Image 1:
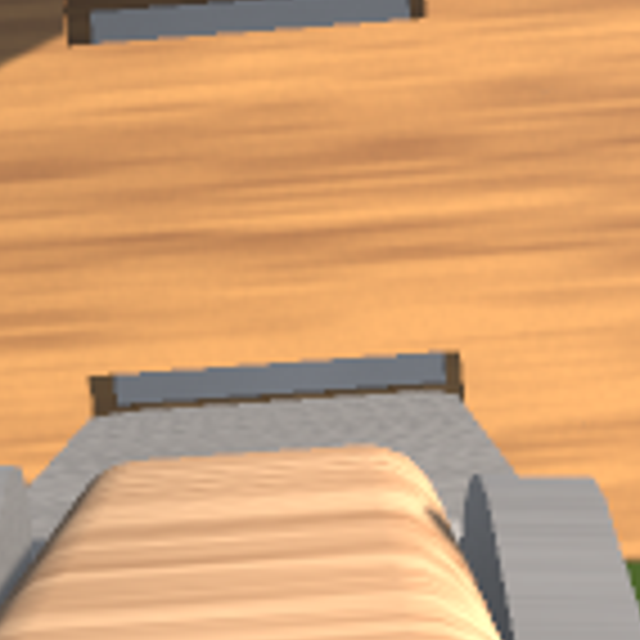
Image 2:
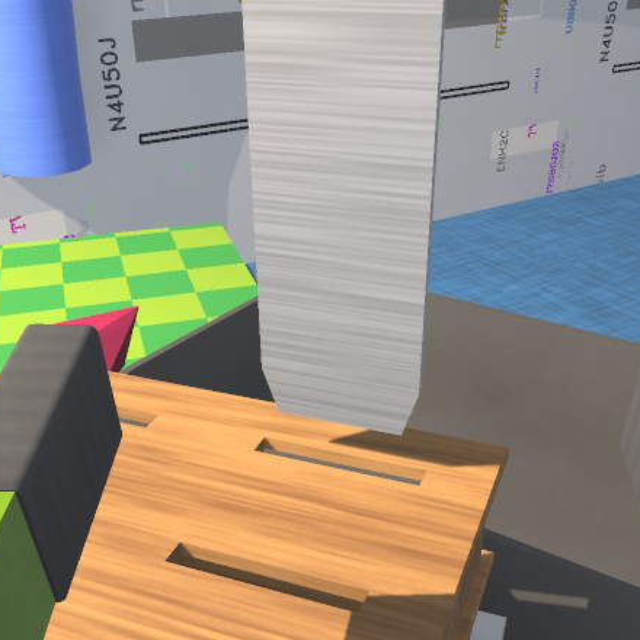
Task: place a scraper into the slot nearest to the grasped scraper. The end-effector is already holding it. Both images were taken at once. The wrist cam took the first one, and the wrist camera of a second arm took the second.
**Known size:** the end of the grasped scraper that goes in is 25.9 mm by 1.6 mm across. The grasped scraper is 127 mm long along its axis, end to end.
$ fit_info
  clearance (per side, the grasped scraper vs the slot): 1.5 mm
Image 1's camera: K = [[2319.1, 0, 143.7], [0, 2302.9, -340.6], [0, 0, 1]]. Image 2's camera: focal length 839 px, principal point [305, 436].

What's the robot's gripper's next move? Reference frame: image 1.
It's lined up and straight, so slide it straight in.
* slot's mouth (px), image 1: [275, 393]
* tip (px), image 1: [274, 406]
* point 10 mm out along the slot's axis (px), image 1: [273, 405]
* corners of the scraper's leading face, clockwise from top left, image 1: [134, 411], [413, 391], [414, 402], [135, 422]
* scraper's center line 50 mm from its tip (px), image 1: [264, 494]
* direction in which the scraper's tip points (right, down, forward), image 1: [0.07, 0.22, 0.97]
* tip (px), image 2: [339, 422]
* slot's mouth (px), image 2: [338, 460]
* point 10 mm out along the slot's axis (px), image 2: [338, 408]
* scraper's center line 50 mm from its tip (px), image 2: [340, 93]
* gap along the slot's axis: 7 mm
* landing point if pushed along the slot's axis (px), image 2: [339, 459]
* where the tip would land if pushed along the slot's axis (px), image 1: [275, 397]
